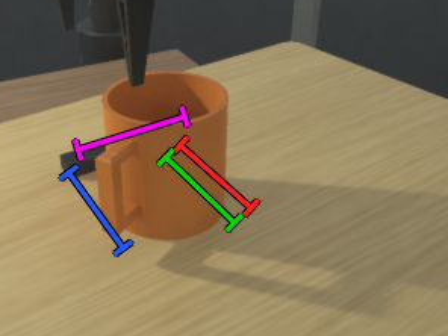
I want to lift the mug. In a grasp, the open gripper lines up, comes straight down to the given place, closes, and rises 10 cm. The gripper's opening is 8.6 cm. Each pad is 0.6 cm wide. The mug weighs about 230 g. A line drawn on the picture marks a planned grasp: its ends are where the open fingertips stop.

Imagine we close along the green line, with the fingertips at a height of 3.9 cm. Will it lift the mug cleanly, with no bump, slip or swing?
Yes
